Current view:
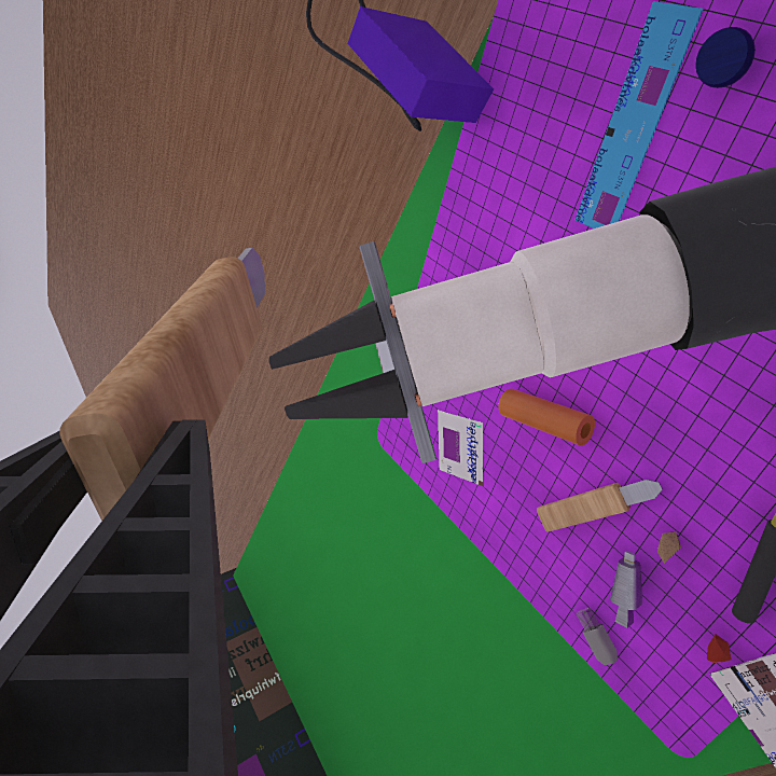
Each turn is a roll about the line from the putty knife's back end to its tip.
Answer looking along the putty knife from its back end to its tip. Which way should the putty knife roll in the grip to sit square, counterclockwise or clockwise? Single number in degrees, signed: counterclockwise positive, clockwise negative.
-10
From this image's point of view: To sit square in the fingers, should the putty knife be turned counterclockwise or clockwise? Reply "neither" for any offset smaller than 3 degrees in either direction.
Clockwise
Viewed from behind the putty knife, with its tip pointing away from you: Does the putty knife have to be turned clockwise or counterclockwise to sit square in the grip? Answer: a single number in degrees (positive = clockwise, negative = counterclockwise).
10
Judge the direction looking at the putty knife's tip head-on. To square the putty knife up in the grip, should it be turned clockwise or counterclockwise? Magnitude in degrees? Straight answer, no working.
10 degrees counterclockwise
